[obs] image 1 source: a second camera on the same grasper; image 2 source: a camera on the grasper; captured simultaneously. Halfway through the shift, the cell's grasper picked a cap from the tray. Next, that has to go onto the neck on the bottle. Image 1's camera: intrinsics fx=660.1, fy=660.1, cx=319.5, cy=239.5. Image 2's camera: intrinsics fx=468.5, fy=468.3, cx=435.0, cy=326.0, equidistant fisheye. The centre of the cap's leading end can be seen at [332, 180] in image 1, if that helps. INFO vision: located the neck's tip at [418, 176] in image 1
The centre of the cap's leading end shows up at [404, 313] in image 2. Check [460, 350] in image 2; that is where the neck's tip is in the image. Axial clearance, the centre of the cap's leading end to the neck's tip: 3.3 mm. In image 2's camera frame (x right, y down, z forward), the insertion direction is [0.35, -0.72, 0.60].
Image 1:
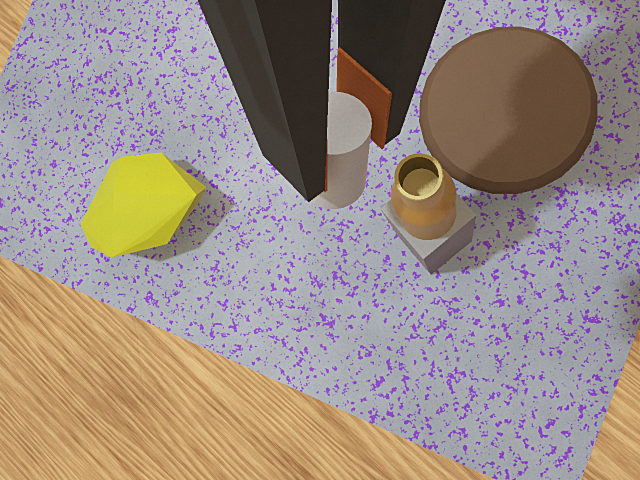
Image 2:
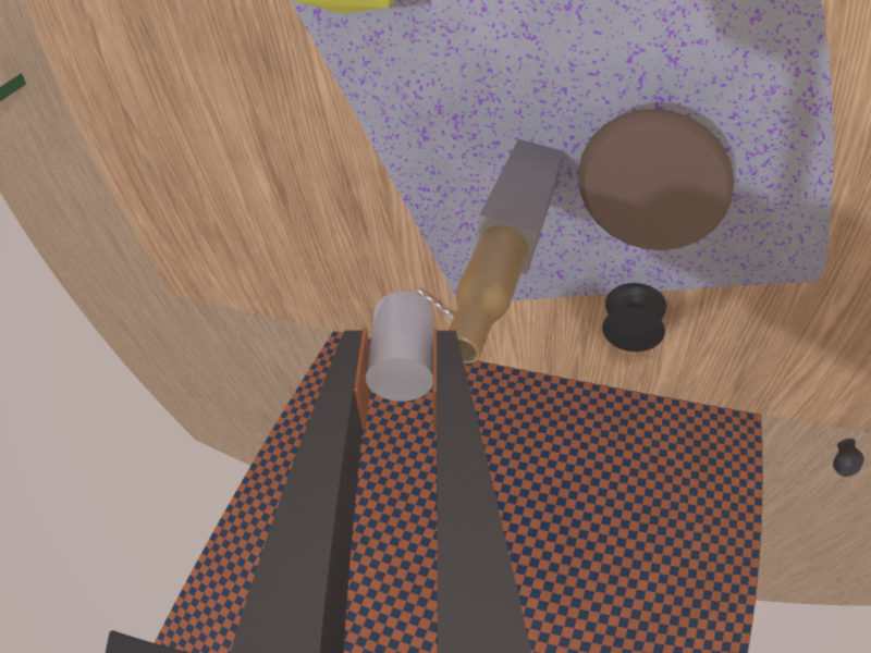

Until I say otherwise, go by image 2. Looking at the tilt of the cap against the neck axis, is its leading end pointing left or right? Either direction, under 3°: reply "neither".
Left
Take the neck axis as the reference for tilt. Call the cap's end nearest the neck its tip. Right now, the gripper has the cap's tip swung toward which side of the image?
Left
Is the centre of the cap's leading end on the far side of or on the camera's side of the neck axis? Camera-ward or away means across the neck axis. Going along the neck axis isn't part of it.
Camera's side
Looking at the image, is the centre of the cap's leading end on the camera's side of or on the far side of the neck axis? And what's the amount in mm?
Camera's side, 9 mm
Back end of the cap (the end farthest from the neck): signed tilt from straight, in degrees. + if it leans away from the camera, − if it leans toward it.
-13°
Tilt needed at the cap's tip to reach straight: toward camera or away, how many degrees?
Toward, 13°
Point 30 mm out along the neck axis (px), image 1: [411, 146]
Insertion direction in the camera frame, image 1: [0.20, 0.13, 0.97]
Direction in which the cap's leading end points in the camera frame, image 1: [0.01, 0.44, 0.90]
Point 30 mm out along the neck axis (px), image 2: [427, 427]
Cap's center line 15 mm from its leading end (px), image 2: [401, 349]
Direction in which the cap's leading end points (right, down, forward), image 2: [0.00, -0.69, 0.72]
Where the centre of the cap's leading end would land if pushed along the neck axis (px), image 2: [408, 306]
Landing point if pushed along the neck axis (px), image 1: [334, 183]
